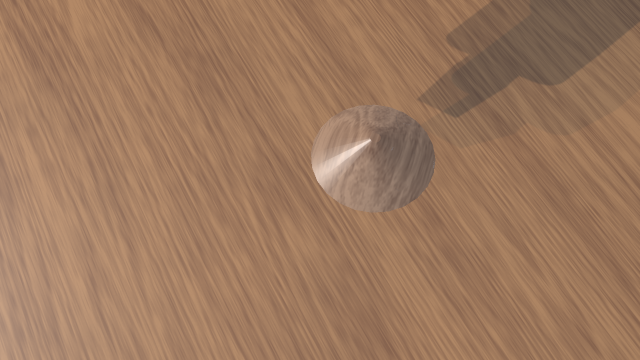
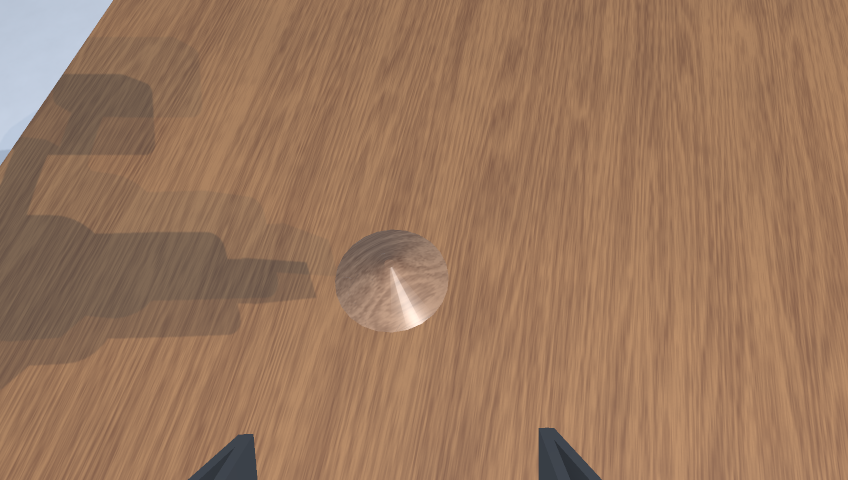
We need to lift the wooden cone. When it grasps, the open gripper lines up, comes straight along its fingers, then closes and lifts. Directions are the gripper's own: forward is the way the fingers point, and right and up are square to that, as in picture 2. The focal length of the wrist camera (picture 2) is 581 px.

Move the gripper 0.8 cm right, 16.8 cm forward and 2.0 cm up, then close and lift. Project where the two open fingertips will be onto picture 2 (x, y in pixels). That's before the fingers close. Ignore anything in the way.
[366, 240] and [493, 237]

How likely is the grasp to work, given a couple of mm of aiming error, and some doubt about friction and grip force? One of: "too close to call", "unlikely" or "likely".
unlikely

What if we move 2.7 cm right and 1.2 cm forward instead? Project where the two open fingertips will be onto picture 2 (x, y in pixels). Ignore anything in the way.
[379, 434] and [640, 428]

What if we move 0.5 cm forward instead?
[262, 452] and [534, 446]
